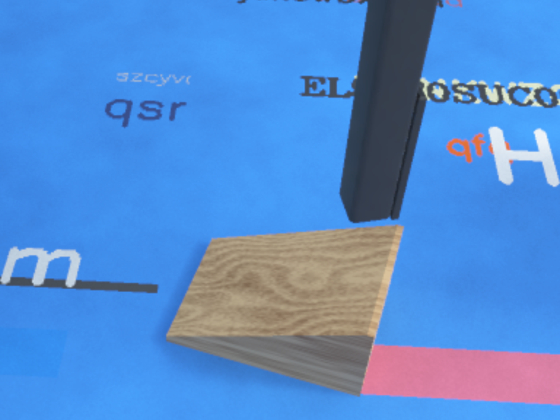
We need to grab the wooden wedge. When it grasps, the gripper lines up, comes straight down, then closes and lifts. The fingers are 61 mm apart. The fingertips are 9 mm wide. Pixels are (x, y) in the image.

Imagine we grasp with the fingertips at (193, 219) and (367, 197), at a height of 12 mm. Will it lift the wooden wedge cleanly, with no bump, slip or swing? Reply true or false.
false
